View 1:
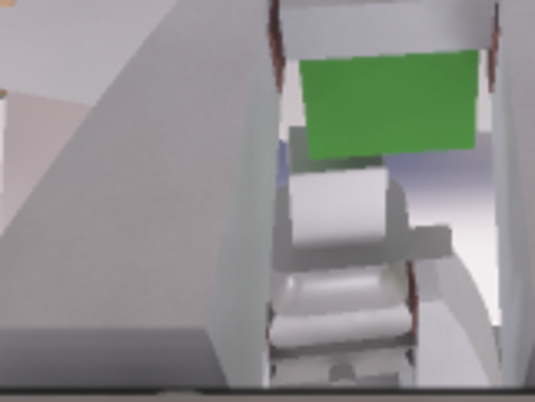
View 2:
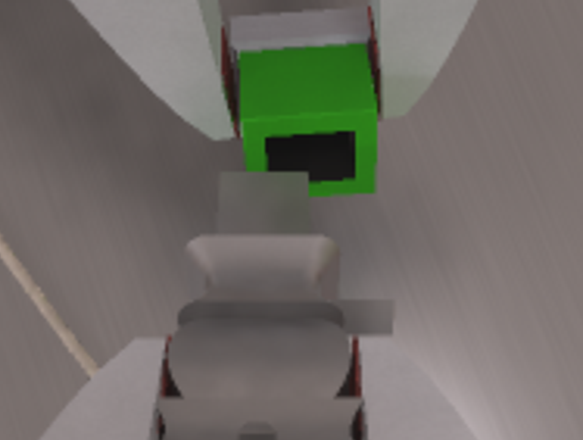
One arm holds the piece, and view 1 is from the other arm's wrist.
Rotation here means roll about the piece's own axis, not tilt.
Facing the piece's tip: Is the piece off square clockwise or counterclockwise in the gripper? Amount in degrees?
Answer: 0°
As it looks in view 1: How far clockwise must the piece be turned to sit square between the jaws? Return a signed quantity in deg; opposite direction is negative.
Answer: 0
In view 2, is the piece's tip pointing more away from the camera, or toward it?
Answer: away
